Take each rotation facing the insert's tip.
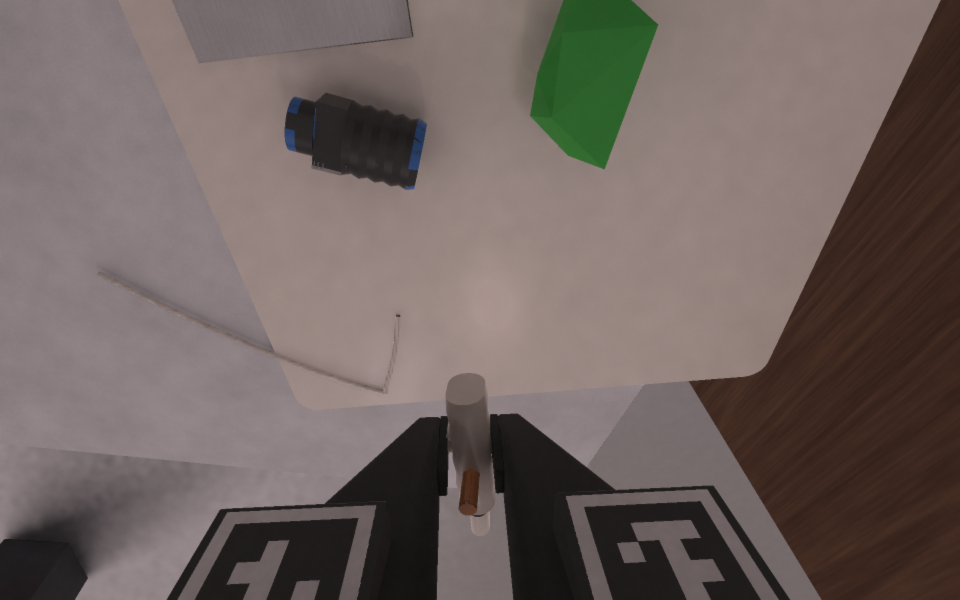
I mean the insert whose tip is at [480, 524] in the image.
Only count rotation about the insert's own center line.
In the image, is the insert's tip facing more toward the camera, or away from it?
Away
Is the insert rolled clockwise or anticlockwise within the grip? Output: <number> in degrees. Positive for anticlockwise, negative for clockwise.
6
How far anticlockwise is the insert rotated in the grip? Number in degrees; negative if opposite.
6
